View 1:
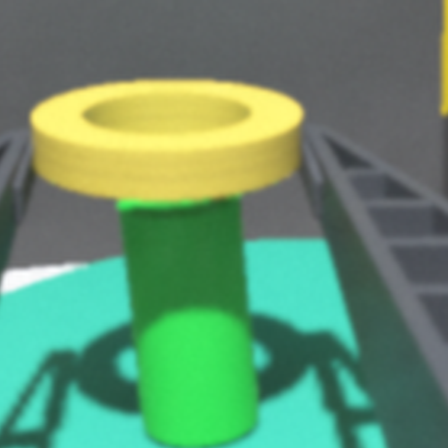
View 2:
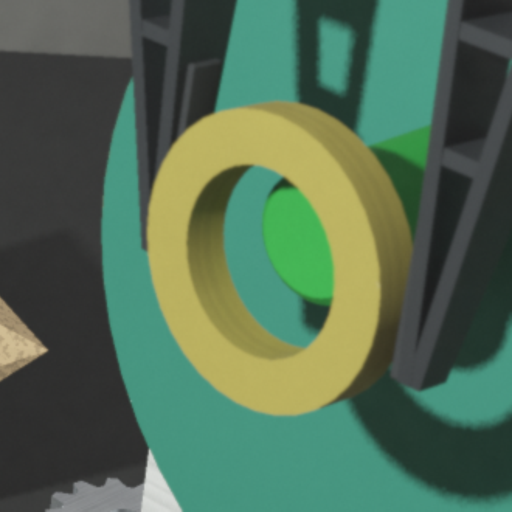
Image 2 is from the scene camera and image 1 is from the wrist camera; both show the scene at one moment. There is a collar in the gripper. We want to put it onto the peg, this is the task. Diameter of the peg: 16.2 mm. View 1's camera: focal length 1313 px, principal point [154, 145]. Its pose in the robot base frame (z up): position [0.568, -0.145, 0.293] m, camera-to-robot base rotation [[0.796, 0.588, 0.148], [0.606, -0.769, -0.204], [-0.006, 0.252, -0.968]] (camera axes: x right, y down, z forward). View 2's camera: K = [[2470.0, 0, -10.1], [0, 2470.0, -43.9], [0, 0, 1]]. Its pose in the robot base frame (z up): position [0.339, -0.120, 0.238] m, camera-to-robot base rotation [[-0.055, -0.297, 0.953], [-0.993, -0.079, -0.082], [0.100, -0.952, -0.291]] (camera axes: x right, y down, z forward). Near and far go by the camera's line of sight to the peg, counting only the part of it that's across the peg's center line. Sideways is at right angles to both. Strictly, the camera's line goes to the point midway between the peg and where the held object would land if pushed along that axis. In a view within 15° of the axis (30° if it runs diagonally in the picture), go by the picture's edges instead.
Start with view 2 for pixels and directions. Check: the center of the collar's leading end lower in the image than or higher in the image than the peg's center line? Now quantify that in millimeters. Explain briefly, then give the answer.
Leading end at [295, 251], peg at [311, 239]
Gap along the axis ≈ 4.4 mm
Pushed straight on, it lands at [318, 243]
Its miss has a component of 5.9 px down in the image
Scale that way ≈ 8.76 px/mm
Offset = 5.9 / 8.76 = 0.7 mm
=> lower, 0.7 mm
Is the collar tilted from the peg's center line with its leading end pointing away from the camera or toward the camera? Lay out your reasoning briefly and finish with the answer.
If it were straight, the collar would be seen about 40° from end-on
It's seen about 43° from end-on
Its tail end leans 43 - 40 = 3° away from the camera, so its leading end points toward the camera
=> toward
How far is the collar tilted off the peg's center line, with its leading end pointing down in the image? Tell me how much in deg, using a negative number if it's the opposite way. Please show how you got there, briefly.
Leading end at [295, 251]
10 mm back along its center line: [236, 267]
If it were straight, that would be at [241, 272]
The difference has a component of 6.3 px up in the image
At about 9.09 px/mm, that's 6.3 / 9.09 = 0.7 mm
Its tail end leans asin(0.7 / 10) = 4° that way, so its leading end points down in the image
=> +4
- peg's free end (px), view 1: [178, 190]
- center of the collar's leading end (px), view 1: [167, 159]
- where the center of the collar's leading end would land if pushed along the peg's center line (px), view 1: [170, 191]
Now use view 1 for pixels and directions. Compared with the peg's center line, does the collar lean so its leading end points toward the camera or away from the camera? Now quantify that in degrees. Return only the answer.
away, 2 degrees
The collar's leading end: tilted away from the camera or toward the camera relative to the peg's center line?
away
